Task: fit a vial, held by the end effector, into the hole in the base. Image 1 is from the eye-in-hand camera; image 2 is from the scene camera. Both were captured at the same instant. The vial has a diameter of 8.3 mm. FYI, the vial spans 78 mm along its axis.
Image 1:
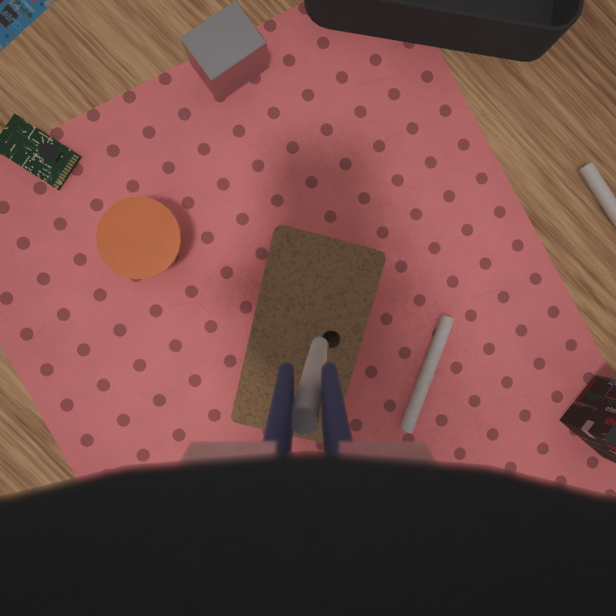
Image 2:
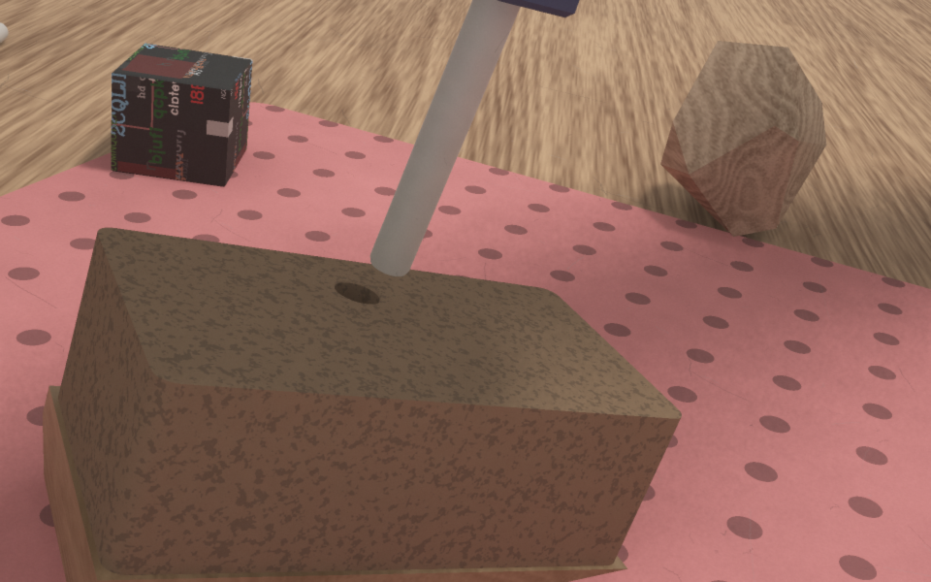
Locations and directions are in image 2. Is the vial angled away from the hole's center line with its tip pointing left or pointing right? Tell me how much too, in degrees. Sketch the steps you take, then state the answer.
Tip at [388, 266]
50 mm back along its center line: [485, 29]
If it were straight, that would be at [472, 20]
The difference has a component of 15.7 px right
At about 5.59 px/mm, that's 15.7 / 5.59 = 2.8 mm
Its tail end leans asin(2.8 / 50) = 3° that way, so its tip points left
Final answer: left, 3 degrees

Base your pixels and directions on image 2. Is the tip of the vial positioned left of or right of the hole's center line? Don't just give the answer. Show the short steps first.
Tip at [388, 266], hole at [357, 292]
Gap along the axis ≈ 9.0 mm
Pushed straight in, it lands at [374, 306]
Its miss has a component of 20.5 px right
Scale that way ≈ 5.01 px/mm
Offset = 20.5 / 5.01 = 4.1 mm
Final answer: right

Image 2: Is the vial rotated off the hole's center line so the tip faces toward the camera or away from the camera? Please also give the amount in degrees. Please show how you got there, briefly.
If it were straight, the vial would be seen about 70° from end-on
It's seen about 66° from end-on
Its tail end leans 70 - 66 = 4° toward the camera, so its tip points away from the camera
Final answer: away, 4 degrees

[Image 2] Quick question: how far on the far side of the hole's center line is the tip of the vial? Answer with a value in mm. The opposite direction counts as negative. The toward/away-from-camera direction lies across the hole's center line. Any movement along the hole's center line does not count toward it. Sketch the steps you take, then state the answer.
Image 2: tip at [388, 266], hole at [357, 292]
Image 1: tip at [319, 344], hole at [331, 339]
Let g be the gap along the axis, d the offset away from image 2's camera, and s the offset to the right in image 2
s ≈ 4.1 mm
In image 2 it looks 6.7 mm out along the axis: 0.93 g + 0.37 d = 6.7
In image 1 it looks 1.1 mm out along the axis: 0.28 g + 0.8 d + 0.53 s = 1.1
Solving: g = 9.0 mm, d = -4.5 mm
Final answer: -4.5

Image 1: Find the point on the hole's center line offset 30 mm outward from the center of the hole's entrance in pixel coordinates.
[335, 358]

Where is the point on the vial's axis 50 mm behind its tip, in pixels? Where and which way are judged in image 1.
[311, 383]

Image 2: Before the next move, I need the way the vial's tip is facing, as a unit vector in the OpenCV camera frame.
[-0.38, 0.83, 0.40]

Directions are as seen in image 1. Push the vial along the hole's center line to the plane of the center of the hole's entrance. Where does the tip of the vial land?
[319, 339]

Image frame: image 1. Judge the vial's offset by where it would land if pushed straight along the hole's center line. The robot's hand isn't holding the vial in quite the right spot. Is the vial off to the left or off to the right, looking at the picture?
It's off to the left.

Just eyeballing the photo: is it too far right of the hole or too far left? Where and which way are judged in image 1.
It's too far left.
